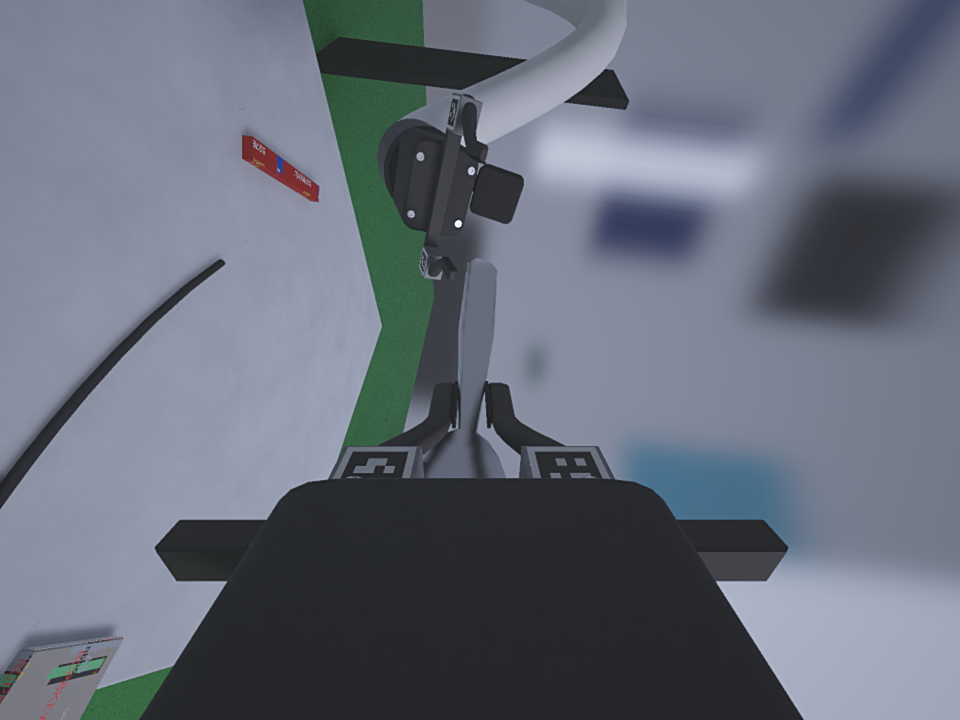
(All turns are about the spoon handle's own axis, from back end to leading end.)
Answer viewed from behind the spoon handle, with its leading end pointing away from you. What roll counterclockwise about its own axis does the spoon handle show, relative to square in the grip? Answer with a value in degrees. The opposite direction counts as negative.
-17
